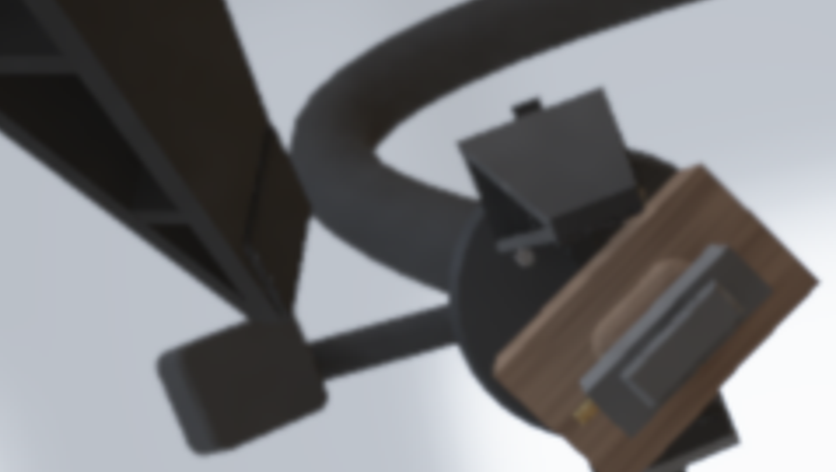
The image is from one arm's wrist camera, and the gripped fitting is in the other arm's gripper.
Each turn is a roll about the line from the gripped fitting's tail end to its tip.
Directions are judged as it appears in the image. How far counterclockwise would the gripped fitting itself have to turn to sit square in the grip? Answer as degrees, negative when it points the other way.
-24.1

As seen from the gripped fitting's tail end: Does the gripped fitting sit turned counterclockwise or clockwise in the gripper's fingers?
Clockwise

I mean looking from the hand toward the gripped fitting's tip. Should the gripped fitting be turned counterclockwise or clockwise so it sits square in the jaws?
Counterclockwise

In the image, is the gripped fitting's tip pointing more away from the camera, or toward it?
Toward

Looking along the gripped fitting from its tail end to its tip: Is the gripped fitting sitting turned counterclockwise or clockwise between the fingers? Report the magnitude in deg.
Clockwise, 24.1°
